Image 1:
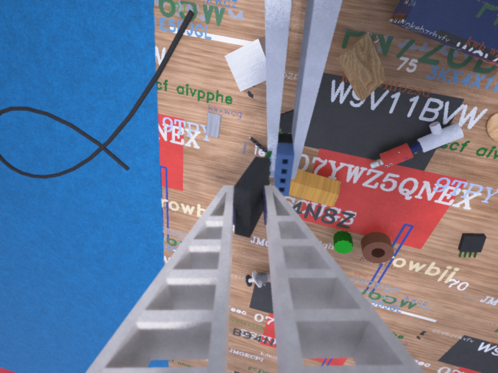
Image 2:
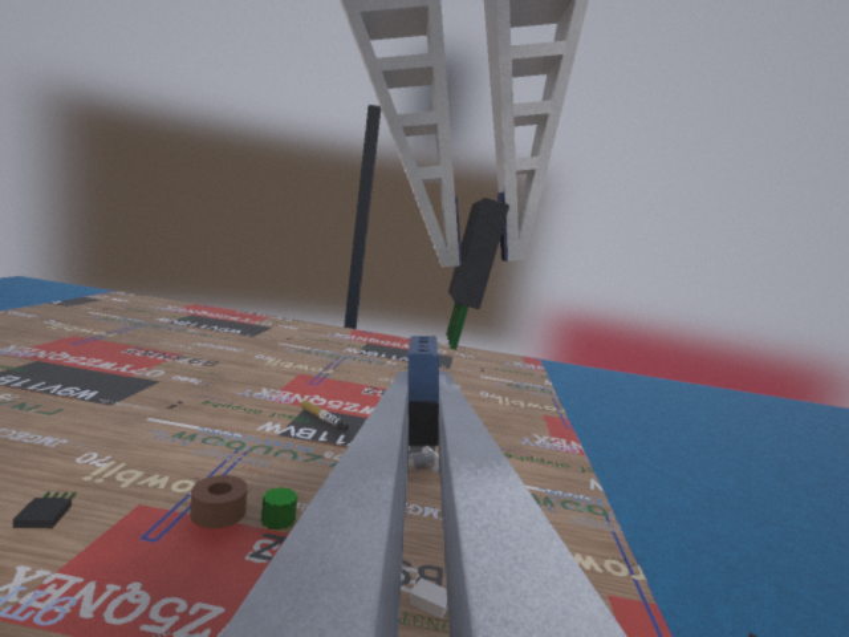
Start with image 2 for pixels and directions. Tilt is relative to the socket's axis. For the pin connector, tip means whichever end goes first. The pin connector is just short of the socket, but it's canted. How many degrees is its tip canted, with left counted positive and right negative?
+15°
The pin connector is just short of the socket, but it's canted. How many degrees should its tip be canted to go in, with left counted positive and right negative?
-15°
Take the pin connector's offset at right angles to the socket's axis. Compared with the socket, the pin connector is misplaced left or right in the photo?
Right
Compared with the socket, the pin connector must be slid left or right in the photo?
Left
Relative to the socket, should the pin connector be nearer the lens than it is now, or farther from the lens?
Farther
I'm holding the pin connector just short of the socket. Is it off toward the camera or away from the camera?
It's off toward the camera.
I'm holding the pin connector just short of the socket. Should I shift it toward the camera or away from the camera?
I should shift it away from the camera.
